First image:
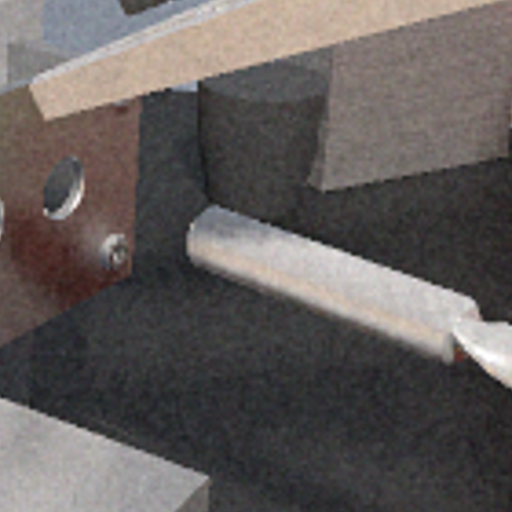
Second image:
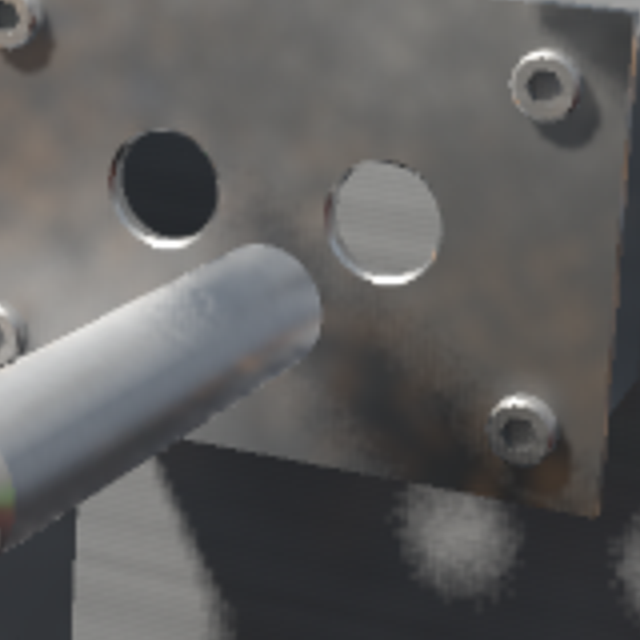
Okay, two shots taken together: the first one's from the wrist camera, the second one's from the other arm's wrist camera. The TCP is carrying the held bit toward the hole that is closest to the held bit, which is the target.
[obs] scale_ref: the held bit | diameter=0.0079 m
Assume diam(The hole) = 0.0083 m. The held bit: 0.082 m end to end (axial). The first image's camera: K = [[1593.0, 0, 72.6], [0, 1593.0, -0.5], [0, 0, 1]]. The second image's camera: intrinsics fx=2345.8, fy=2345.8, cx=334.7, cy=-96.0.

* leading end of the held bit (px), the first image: [202, 234]
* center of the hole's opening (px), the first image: [64, 188]
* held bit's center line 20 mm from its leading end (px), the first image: [337, 285]
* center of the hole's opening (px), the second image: [383, 221]
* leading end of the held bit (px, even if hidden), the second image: [268, 304]
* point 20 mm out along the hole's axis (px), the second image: [279, 295]
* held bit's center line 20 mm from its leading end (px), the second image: [109, 396]
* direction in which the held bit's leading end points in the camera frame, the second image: [0.40, -0.09, 0.91]
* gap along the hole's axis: 22.2 mm
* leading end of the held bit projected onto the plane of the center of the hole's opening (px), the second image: [385, 221]
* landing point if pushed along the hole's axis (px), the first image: [65, 187]

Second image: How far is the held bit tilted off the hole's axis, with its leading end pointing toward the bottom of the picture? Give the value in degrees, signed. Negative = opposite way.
0

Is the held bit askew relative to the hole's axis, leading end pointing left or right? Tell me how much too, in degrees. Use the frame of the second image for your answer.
4° right

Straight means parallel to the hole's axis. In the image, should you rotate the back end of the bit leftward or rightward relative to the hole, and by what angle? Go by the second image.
Rightward, 4°

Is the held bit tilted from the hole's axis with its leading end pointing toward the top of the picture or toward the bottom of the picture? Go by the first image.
up

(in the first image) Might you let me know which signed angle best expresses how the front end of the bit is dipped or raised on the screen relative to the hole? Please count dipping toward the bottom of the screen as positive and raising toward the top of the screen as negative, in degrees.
-2°
